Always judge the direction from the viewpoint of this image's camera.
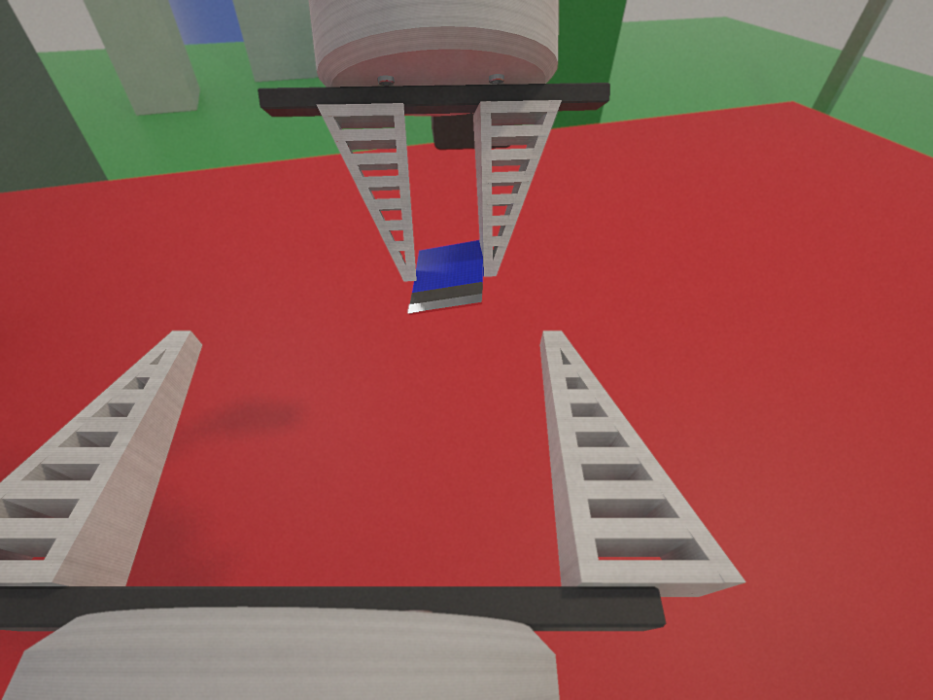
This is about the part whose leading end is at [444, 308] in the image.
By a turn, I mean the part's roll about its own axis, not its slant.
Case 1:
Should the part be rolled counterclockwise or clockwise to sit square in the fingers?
Clockwise

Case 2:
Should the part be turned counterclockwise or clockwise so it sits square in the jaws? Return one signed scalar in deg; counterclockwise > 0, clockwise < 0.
-15
